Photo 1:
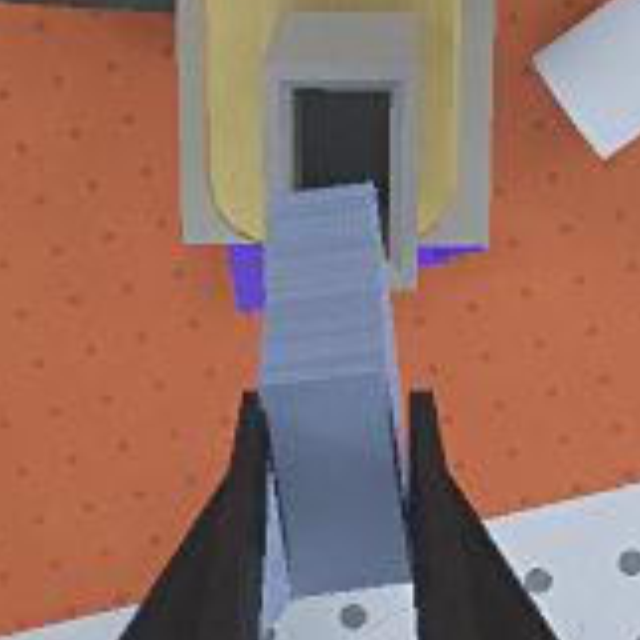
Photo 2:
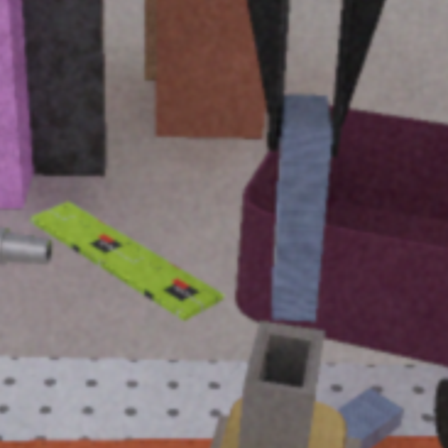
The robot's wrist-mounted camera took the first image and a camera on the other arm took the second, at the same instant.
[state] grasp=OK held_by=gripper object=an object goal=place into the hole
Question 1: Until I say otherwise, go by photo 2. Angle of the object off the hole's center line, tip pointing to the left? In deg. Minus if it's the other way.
-2
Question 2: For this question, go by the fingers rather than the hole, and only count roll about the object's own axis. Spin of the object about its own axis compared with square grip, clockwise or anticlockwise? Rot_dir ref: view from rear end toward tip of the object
anticlockwise
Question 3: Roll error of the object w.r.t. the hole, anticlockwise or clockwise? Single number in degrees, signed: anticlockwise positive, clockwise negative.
8
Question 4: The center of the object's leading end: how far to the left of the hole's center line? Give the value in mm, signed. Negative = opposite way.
-0.3
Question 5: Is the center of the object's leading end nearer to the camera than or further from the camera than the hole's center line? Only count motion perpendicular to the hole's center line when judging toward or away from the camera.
further
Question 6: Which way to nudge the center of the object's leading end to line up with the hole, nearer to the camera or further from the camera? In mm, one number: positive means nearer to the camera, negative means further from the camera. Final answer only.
6.8
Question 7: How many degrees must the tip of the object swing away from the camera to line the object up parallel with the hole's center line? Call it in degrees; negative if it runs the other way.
-1
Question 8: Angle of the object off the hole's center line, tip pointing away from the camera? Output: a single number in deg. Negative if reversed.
1
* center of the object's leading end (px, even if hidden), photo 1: x=337, y=273
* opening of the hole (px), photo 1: x=340, y=179
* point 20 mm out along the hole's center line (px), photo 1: x=335, y=231
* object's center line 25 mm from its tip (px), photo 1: x=337, y=354
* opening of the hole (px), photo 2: x=285, y=356
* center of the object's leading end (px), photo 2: x=293, y=298
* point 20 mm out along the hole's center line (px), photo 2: x=292, y=296
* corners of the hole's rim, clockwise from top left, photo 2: x=269, y=329, x=311, y=336, x=303, y=384, x=258, y=377
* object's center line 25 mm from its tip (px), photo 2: x=299, y=219
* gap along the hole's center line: 14.7 mm
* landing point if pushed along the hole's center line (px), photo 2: x=288, y=341
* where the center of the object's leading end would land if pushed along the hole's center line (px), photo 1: x=341, y=232
